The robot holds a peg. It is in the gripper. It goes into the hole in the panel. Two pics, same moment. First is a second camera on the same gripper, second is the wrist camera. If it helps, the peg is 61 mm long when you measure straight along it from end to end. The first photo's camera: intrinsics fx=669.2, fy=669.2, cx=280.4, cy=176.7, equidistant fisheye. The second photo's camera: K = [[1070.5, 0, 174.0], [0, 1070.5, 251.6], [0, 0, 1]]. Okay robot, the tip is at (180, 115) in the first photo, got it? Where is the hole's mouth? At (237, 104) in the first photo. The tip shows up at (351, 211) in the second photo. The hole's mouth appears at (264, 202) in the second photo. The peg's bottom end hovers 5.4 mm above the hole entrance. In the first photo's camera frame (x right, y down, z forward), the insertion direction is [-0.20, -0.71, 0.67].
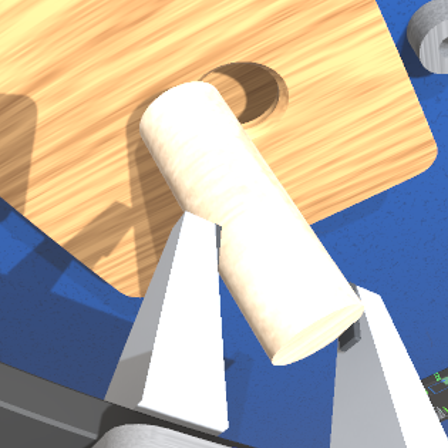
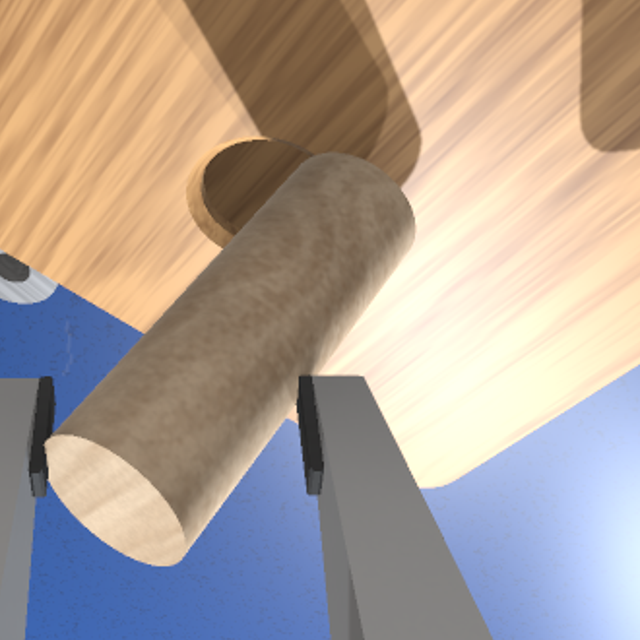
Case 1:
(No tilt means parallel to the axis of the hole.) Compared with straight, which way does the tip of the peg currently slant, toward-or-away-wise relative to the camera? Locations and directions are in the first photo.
Toward the camera
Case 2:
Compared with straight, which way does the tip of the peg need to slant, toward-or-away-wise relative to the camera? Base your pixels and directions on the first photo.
Away from the camera
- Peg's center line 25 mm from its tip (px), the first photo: (230, 196)
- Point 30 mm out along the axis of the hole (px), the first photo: (259, 194)
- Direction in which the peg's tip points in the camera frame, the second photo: [0.56, -0.58, 0.60]
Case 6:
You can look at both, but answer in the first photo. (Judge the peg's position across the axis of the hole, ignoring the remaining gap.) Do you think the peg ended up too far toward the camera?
Yes
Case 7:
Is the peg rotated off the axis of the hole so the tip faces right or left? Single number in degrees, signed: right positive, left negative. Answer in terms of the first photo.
-18
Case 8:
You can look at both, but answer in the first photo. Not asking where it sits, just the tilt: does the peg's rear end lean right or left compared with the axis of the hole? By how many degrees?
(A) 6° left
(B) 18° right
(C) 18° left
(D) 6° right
B
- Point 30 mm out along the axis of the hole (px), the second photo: (230, 336)
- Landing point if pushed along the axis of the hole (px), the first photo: (178, 100)
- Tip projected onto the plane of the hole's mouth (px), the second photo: (354, 190)
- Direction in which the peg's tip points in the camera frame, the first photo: [-0.50, -0.74, 0.46]
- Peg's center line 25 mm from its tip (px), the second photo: (267, 313)
